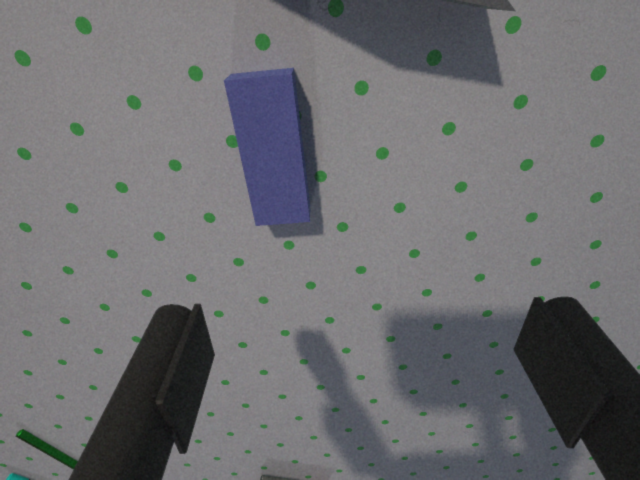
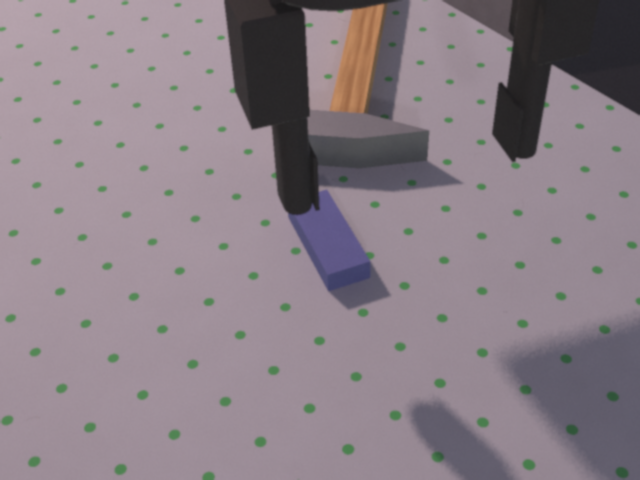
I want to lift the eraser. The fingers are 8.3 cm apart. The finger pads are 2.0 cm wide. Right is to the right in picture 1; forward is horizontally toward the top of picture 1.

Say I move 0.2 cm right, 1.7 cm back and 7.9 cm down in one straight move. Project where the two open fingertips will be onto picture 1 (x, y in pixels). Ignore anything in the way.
(260, 227) and (436, 223)

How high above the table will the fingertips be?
-1.7 cm

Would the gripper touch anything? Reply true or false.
true

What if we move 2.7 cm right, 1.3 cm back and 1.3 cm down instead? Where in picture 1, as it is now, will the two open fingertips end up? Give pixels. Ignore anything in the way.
(312, 327) and (576, 322)

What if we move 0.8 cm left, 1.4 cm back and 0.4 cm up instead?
(186, 374) and (486, 368)

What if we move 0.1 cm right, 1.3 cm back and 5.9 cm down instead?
(251, 244) and (450, 239)

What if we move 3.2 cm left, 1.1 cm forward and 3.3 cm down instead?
(128, 230) and (385, 224)
